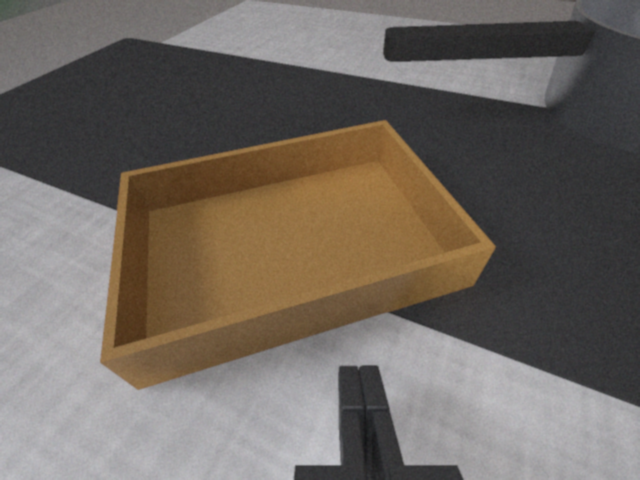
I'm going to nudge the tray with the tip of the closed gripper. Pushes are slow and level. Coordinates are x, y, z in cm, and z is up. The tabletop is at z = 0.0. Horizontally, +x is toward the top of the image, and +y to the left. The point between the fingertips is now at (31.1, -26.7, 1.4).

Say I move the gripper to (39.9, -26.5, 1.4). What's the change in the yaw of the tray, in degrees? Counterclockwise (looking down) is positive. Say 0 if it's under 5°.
27
